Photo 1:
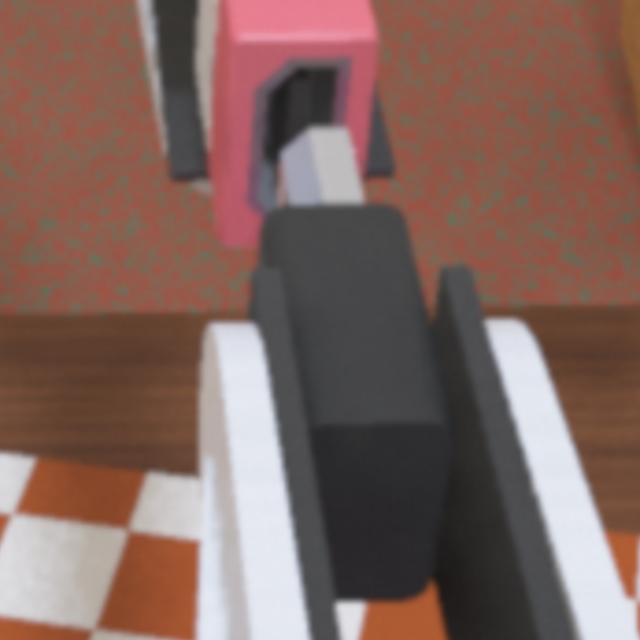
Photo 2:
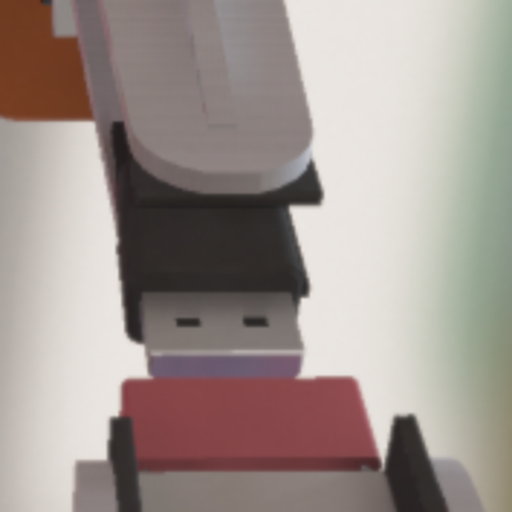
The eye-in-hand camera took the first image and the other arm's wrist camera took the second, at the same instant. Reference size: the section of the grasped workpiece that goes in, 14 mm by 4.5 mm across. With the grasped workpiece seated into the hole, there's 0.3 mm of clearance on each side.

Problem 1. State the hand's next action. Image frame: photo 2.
It's lined up and straight, so slide it straight in.
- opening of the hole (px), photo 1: (296, 146)
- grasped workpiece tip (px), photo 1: (307, 204)
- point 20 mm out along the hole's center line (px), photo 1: (333, 340)
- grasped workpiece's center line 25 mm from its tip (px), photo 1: (358, 476)
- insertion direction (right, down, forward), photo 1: [-0.04, -0.54, 0.84]
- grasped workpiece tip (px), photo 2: (225, 371)
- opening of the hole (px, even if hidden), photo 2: (234, 421)
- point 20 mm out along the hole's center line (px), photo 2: (208, 280)
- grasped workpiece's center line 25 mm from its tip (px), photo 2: (195, 212)
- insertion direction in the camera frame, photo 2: [0.02, 0.57, -0.82]
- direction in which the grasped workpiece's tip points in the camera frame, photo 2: [0.02, 0.57, -0.82]
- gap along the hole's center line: 6.5 mm
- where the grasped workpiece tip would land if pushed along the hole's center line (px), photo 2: (234, 421)
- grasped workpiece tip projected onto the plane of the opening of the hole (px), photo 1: (296, 146)
